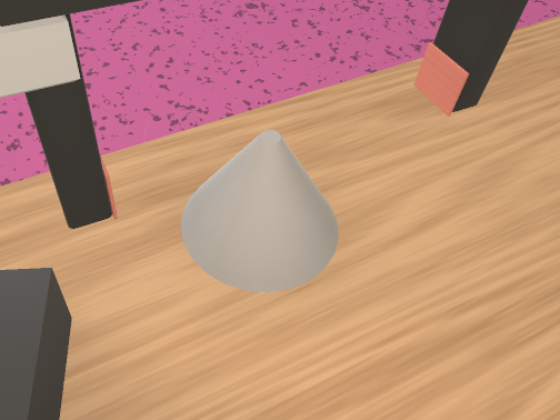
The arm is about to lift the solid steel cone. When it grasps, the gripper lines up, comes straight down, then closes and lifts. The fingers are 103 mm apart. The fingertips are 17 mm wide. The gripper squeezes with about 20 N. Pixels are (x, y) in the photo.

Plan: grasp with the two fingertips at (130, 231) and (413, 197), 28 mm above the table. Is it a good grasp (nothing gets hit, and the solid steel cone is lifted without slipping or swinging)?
No.
